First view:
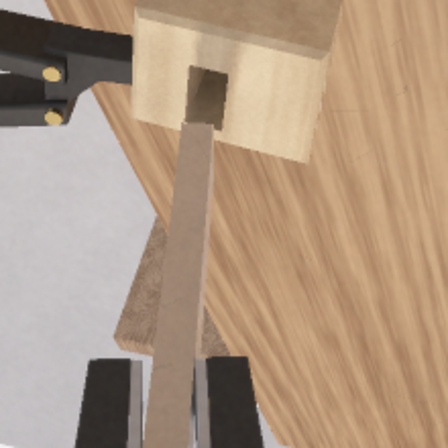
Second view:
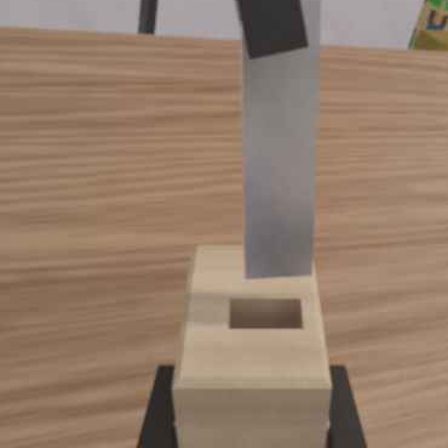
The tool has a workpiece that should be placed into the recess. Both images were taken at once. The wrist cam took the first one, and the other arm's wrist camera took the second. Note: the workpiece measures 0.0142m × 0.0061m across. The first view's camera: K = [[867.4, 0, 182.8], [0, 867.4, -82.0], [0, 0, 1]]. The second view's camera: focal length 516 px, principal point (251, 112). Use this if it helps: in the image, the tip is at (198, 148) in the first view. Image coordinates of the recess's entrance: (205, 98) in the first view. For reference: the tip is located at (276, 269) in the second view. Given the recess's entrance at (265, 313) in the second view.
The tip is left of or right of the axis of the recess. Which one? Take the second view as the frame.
Right
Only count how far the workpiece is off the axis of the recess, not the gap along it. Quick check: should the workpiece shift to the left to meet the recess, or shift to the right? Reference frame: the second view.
It should shift to the left.
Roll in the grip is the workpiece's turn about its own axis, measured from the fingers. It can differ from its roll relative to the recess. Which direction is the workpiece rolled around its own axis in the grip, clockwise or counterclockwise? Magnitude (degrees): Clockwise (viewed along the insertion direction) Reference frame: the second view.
Counterclockwise, 2°
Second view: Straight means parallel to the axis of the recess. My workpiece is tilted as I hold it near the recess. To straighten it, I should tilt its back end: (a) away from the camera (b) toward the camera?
b
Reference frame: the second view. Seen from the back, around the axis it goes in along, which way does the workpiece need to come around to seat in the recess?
Clockwise
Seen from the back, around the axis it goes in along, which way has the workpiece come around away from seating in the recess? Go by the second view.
Counterclockwise
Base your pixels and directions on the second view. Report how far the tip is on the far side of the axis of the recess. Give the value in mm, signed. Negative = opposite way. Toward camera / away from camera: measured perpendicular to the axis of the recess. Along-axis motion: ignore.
1.8
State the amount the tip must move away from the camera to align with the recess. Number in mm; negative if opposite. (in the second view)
-1.8
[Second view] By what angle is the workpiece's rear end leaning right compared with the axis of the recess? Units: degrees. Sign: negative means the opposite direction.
-1
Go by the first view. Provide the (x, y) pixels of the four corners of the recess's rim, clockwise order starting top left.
(189, 64), (228, 74), (222, 131), (184, 121)
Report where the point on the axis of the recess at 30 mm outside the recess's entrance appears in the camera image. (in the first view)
(161, 211)
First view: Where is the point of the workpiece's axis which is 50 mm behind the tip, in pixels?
(173, 400)
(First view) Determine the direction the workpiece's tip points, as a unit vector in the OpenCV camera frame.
[0.09, -0.53, 0.84]
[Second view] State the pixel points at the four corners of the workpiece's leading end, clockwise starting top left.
(243, 263), (306, 260), (312, 276), (245, 280)
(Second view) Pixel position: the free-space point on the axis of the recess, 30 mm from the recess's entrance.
(267, 206)
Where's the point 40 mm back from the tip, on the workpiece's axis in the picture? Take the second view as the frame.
(278, 89)
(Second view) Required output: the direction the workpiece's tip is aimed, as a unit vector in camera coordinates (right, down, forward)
[0.01, 0.96, 0.29]
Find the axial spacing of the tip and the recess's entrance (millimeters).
11.4 mm
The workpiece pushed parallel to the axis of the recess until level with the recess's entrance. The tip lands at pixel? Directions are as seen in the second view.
(275, 307)
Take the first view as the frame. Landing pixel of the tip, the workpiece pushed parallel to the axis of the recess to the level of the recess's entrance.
(212, 108)
